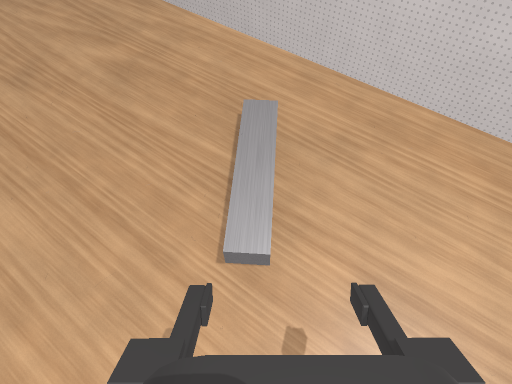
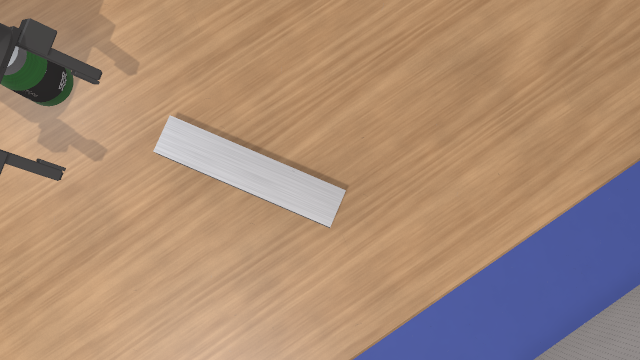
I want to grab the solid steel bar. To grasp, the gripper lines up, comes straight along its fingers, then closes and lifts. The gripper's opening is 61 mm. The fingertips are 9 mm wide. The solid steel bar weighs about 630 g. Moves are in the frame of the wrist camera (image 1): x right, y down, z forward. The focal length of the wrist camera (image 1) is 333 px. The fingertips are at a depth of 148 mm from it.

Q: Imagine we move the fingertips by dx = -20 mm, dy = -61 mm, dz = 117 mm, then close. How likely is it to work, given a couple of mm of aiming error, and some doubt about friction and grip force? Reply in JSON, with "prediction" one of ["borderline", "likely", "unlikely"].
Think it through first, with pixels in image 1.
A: Open fingertips: (206, 171) and (282, 170)
Their height above the table: 6 mm
Way in: clear.
The fingers overlap it by 25 mm from their tips.
Width at the pads: 30 mm
Once gripped, the pads press on it head-on.
Weight: about 630 g
Center of mass: (255, 171)
The pads can hold that.
Answer: {"prediction": "likely"}

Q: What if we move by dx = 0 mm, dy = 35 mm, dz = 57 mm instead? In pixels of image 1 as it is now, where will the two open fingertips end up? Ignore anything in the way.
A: (224, 321) and (324, 320)

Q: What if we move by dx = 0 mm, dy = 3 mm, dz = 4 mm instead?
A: (213, 295) and (347, 295)

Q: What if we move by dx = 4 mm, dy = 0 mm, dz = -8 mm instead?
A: (219, 298) and (365, 297)

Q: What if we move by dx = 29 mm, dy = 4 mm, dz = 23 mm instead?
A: (274, 287) and (394, 286)
